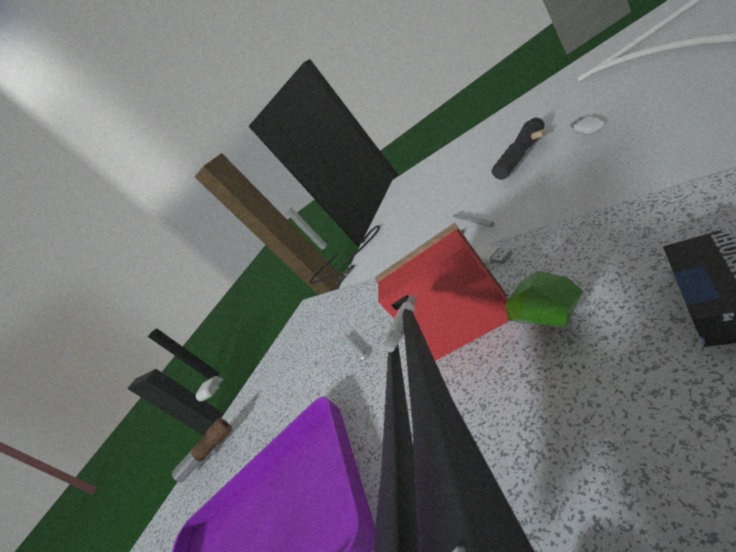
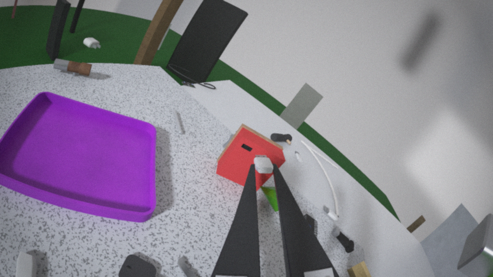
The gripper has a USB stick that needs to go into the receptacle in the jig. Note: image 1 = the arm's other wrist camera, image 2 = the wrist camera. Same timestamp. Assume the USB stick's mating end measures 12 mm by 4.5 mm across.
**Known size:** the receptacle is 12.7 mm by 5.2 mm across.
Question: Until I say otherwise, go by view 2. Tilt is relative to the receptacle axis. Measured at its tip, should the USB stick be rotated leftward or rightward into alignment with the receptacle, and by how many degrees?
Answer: Rightward, 3°
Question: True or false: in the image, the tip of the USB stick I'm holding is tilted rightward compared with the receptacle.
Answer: False
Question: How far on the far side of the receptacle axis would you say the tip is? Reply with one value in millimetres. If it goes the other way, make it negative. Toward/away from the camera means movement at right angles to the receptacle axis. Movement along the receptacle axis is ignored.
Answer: -1
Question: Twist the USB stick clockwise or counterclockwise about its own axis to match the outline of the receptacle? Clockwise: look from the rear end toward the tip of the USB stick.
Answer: clockwise
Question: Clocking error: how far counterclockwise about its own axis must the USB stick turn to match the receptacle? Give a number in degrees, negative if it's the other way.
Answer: -29
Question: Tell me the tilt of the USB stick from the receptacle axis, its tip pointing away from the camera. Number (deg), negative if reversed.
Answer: 18
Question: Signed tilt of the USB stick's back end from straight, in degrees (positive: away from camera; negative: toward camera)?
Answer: -18°
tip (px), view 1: (409, 304)
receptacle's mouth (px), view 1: (401, 302)
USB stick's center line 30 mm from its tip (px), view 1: (396, 331)
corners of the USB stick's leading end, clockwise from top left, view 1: (410, 294), (417, 298), (408, 314), (401, 310)
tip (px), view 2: (260, 156)
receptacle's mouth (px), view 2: (246, 147)
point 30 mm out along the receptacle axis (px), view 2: (247, 163)
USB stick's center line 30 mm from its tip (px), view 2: (264, 166)
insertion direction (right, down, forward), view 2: [-0.02, -0.51, 0.86]
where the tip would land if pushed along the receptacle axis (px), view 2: (258, 146)
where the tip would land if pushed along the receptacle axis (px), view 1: (406, 284)
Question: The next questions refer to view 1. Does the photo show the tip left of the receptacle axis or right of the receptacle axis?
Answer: right
